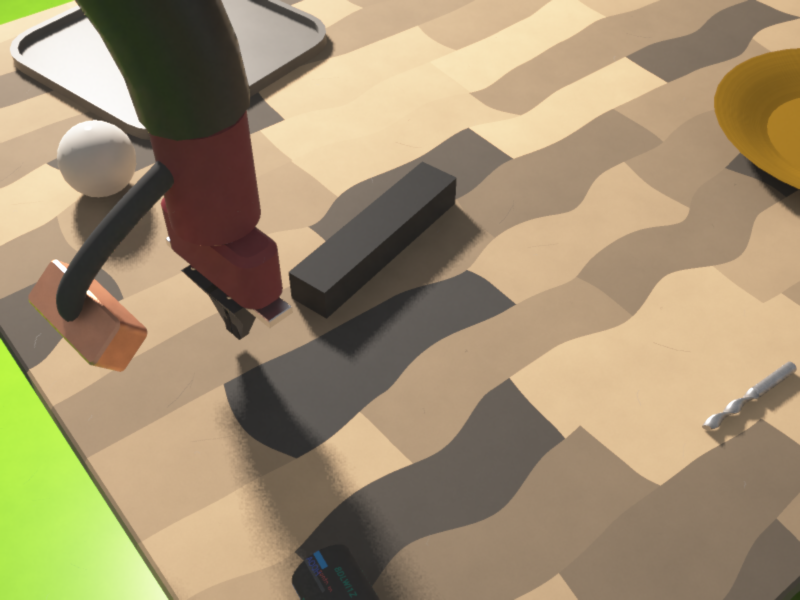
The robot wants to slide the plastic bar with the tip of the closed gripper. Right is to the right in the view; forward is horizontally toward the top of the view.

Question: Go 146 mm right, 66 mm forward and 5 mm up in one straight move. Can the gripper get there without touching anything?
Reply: No.
